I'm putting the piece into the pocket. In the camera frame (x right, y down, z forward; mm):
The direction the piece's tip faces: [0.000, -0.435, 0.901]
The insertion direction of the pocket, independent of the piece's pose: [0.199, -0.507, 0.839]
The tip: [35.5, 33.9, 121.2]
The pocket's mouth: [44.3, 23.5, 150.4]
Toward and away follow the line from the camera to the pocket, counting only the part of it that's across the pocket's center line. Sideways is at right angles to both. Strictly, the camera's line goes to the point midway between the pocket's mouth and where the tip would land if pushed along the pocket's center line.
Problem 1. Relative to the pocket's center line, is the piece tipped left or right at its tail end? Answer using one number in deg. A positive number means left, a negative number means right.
-12.3
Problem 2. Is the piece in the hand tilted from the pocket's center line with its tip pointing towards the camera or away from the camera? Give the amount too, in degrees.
away, 3.1°
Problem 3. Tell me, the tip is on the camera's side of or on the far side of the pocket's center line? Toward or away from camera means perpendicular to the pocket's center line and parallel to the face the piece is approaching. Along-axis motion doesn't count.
camera's side
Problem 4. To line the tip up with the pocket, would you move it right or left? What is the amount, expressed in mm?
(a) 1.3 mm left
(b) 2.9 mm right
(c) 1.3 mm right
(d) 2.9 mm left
c
